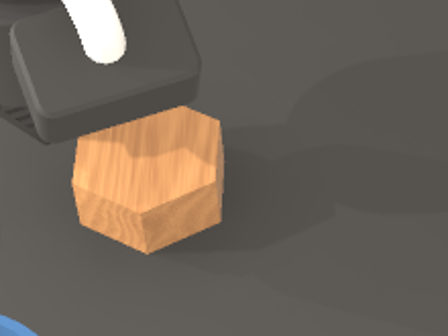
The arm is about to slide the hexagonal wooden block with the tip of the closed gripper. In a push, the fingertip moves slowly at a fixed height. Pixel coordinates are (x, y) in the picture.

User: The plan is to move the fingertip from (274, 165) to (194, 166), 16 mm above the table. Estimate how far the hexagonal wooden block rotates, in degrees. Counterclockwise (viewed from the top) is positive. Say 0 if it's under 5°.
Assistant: 0

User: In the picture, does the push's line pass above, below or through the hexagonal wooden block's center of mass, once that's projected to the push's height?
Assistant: Through it

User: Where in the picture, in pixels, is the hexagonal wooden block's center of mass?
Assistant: (150, 172)

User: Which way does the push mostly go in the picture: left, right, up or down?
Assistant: left
